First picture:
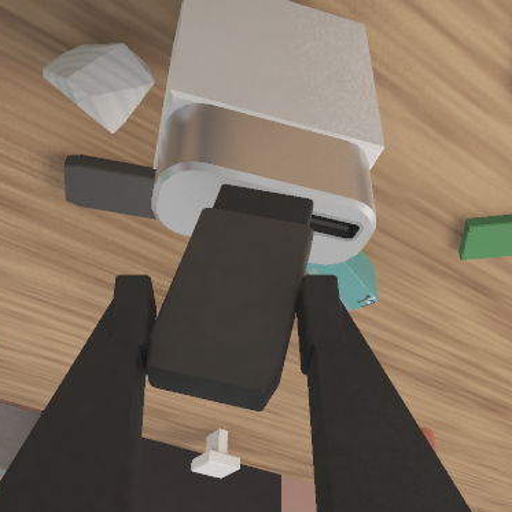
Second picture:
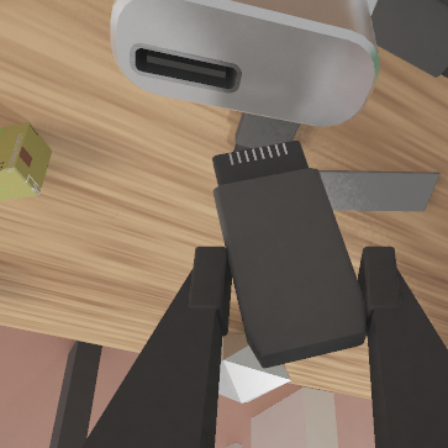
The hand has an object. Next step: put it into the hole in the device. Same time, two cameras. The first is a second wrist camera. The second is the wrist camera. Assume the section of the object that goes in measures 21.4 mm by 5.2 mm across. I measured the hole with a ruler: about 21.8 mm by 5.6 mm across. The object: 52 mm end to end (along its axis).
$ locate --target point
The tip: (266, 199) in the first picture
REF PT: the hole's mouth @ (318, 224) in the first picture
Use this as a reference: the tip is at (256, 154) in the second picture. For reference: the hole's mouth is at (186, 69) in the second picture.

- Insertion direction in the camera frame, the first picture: [0.04, -0.84, 0.55]
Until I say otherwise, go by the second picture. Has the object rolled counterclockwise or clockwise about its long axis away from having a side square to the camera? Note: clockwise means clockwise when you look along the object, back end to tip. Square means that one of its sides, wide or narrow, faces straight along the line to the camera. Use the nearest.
Clockwise
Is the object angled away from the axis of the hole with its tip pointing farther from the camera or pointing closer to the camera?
Closer
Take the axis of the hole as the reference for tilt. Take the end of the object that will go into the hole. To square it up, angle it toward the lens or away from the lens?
Away from the lens
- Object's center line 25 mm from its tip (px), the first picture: (240, 278)
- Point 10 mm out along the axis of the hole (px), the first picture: (319, 253)
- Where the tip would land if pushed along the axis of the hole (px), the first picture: (266, 171)
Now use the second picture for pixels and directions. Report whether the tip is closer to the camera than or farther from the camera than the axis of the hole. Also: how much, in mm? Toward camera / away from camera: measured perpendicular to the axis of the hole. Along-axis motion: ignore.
14 mm farther
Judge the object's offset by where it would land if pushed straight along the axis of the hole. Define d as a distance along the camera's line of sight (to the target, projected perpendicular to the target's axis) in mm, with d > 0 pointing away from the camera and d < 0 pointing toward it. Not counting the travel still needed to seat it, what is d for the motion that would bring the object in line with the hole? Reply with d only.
-14
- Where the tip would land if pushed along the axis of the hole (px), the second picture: (256, 128)
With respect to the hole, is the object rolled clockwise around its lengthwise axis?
No
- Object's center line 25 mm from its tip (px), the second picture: (281, 239)
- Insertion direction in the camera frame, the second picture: [-0.04, -0.85, 0.52]
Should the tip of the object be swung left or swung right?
It should be swung right.
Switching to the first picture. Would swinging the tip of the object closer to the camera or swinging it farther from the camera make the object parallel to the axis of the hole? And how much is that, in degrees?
6° closer
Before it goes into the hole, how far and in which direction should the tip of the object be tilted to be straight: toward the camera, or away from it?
6° toward the camera
